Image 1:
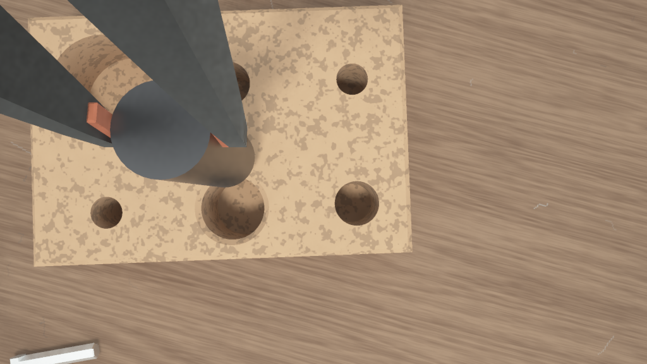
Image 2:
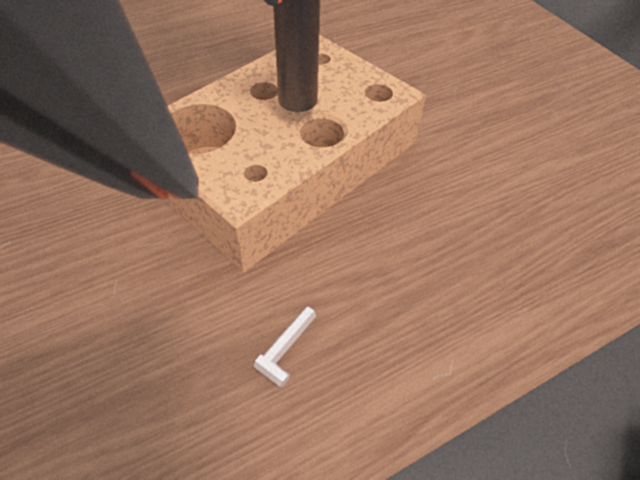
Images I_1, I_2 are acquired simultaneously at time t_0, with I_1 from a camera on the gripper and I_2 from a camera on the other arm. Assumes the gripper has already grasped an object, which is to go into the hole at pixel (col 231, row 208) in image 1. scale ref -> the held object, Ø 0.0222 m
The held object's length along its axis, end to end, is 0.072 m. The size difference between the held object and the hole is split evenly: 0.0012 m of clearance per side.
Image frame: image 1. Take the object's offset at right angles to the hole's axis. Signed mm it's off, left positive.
0.9 mm
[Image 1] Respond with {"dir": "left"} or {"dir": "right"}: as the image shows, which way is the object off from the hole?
{"dir": "left"}
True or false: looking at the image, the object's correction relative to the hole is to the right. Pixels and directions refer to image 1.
True
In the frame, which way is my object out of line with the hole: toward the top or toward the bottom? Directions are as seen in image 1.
top
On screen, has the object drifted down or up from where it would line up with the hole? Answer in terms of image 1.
Up
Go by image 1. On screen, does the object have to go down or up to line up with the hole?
Down
